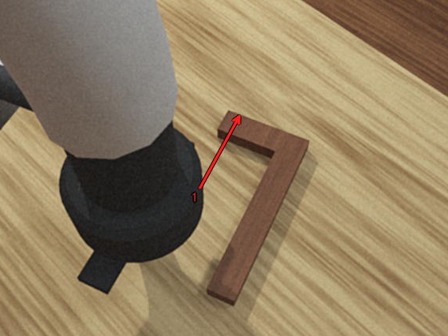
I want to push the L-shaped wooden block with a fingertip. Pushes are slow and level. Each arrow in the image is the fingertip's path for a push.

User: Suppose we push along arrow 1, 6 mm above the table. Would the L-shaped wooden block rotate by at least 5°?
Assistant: Yes
